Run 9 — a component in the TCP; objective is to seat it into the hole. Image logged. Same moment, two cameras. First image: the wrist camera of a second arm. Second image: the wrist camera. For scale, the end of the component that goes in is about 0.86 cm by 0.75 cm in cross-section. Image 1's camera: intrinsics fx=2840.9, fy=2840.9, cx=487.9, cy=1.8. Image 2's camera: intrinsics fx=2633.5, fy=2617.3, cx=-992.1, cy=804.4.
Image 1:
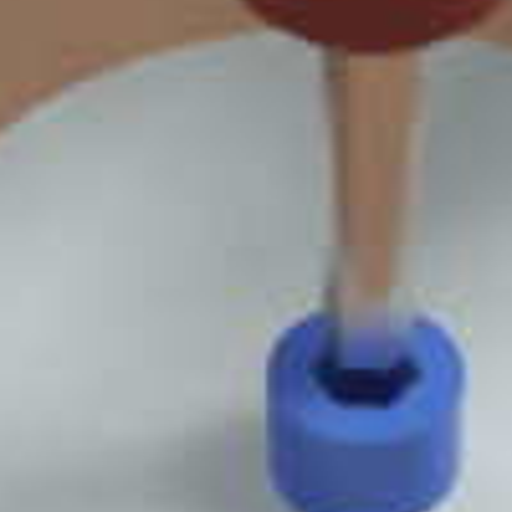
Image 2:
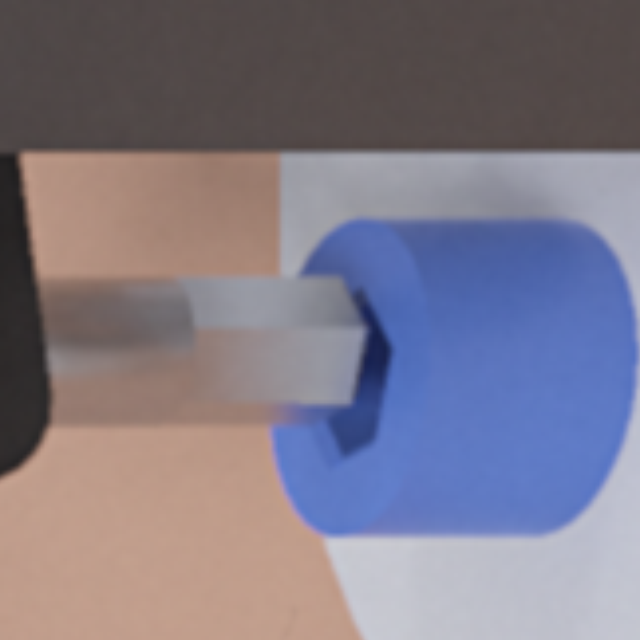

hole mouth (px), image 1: [365, 370]
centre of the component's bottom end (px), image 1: [368, 344]
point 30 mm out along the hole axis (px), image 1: [368, 117]
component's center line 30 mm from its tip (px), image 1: [371, 90]
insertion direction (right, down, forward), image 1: [-0.03, 0.80, 0.60]
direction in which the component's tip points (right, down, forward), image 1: [-0.04, 0.80, 0.60]
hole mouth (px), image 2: [345, 379]
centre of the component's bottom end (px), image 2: [335, 352]
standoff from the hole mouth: 1 mm
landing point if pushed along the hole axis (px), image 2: [359, 352]
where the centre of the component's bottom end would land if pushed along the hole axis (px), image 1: [367, 355]
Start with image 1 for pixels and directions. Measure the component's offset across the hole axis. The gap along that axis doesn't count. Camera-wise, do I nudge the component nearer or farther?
nearer
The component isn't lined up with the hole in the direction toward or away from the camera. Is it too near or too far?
Too far
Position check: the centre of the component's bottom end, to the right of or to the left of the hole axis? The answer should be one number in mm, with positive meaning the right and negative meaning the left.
0
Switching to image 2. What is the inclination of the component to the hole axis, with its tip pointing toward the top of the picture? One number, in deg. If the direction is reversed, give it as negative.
0
